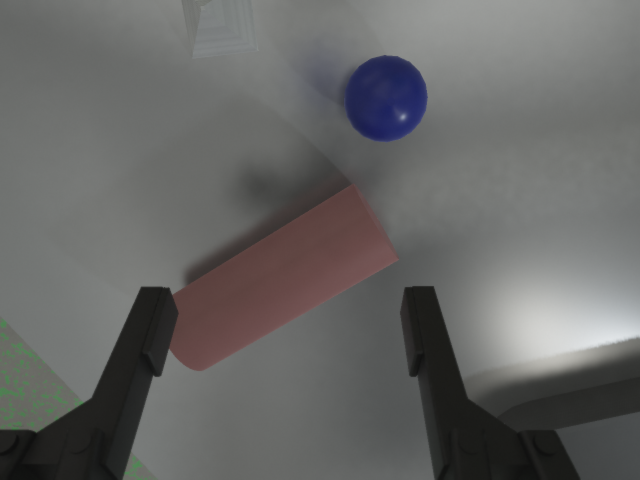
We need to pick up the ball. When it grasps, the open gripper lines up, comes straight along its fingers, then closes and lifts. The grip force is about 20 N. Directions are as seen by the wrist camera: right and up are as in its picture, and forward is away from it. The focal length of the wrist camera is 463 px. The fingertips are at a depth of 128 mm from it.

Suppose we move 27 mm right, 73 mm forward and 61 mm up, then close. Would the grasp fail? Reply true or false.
true

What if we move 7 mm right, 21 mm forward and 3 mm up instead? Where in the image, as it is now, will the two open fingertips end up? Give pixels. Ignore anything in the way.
[218, 282] and [413, 282]

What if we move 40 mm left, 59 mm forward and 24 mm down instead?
[122, 339] and [278, 339]

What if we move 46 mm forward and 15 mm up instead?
[213, 243] and [380, 243]
